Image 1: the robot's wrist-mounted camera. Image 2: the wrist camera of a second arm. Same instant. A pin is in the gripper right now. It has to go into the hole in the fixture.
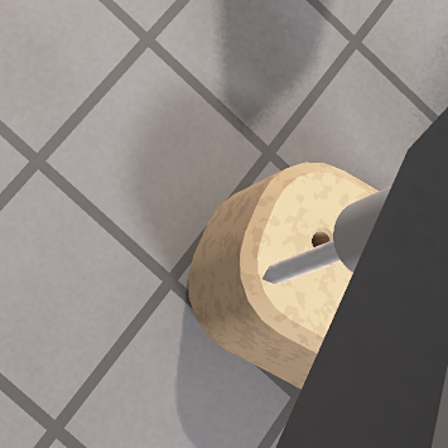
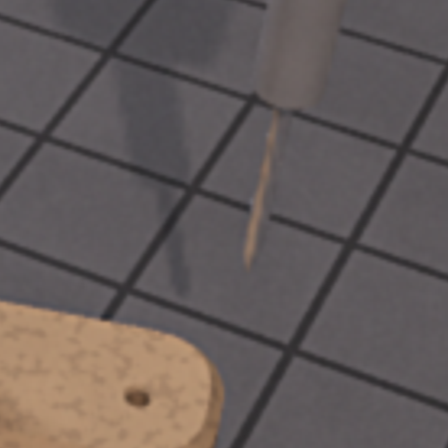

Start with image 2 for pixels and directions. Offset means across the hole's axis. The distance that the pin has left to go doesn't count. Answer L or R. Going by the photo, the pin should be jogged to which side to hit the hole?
L

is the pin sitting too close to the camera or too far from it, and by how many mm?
too far from the camera, 12.2 mm

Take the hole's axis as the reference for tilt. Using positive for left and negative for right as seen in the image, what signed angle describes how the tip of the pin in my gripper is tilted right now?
1.7°
